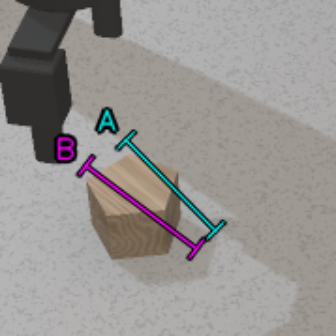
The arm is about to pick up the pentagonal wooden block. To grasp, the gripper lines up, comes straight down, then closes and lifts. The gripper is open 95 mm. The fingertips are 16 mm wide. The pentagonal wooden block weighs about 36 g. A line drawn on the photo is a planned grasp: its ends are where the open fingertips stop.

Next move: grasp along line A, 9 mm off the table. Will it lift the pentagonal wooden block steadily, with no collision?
No.
